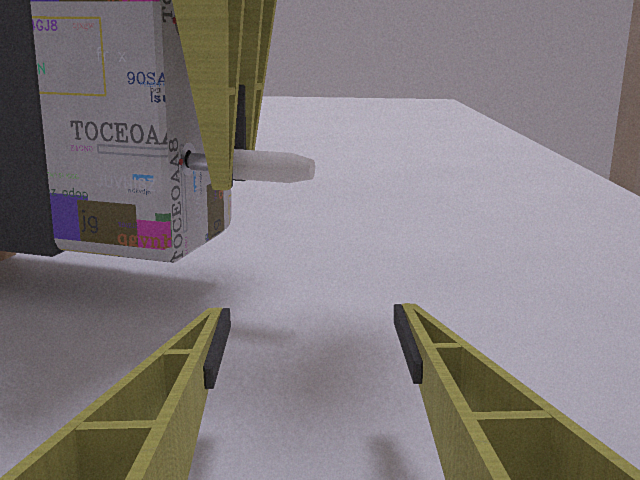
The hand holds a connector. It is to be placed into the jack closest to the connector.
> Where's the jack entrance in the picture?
[188, 158]
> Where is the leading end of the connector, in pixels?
[189, 161]
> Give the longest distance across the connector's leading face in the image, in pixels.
12
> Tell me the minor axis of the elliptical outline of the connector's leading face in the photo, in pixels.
5
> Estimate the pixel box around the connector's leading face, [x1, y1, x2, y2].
[187, 155, 192, 167]
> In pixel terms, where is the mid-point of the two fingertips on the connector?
[232, 183]
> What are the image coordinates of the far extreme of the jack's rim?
[192, 159]
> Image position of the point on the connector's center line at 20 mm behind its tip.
[248, 165]
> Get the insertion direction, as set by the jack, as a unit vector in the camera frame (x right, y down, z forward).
[-0.96, -0.09, 0.27]
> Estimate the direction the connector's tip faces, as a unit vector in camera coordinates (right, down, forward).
[-0.96, -0.09, 0.27]
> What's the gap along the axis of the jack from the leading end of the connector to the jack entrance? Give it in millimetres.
1 mm
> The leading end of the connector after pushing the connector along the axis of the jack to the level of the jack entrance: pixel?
[186, 161]
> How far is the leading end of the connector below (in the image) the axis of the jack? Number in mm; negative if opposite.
+1
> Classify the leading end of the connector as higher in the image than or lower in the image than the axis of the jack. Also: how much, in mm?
1 mm lower
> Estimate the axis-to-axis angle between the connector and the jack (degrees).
0.0
